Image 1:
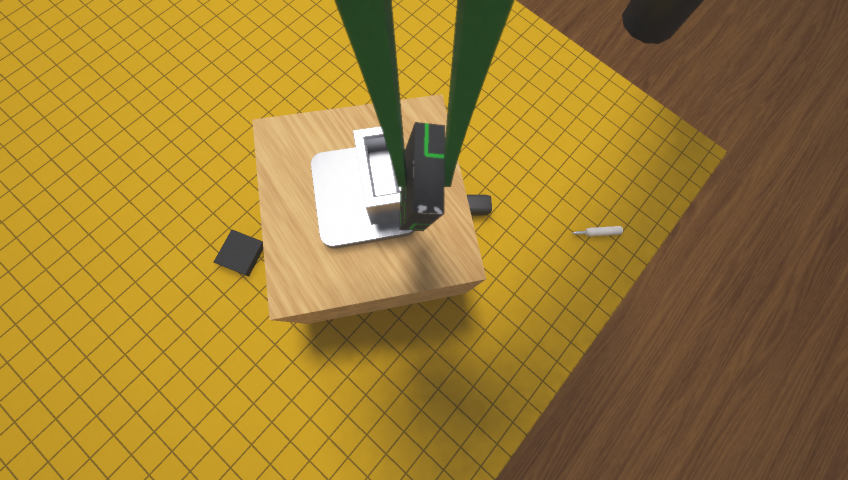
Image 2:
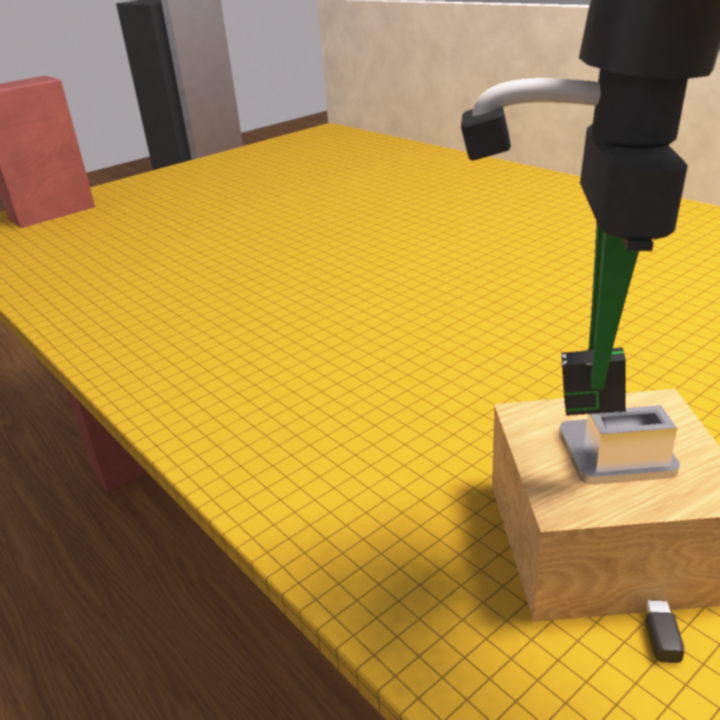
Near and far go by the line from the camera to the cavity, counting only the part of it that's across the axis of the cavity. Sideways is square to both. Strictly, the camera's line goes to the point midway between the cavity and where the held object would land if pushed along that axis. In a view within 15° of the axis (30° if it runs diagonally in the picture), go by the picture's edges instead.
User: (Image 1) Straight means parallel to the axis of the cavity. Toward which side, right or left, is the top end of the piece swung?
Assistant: right
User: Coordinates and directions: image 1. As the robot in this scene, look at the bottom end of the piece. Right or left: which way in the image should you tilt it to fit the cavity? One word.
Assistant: right
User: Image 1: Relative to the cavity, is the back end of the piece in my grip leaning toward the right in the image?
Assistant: Yes
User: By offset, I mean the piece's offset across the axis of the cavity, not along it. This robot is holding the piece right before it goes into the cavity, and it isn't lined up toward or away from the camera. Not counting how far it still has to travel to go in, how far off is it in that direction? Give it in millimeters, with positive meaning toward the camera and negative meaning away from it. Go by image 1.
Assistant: +35.7 mm
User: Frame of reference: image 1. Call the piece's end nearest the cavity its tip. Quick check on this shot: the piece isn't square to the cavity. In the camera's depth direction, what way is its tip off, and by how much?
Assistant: Away from the camera, 8°
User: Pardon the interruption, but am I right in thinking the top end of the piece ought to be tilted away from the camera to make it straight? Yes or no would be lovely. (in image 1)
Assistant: Yes
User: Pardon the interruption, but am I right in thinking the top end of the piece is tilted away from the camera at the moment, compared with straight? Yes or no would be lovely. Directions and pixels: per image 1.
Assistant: No
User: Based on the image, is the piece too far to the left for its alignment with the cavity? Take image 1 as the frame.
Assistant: No
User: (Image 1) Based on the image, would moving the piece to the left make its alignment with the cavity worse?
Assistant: No
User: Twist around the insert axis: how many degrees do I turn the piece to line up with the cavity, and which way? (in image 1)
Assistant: 11°, counterclockwise
